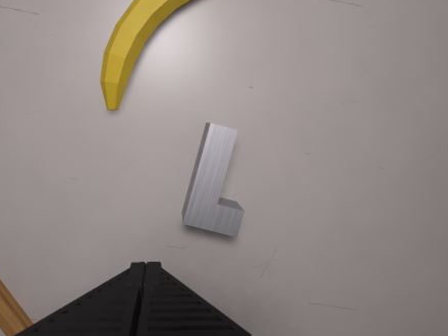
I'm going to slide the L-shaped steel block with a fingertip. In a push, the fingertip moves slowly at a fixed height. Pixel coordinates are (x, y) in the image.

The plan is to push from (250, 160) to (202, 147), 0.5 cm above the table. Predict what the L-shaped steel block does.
It slides, and turns counterclockwise by about 45° (seen from above).
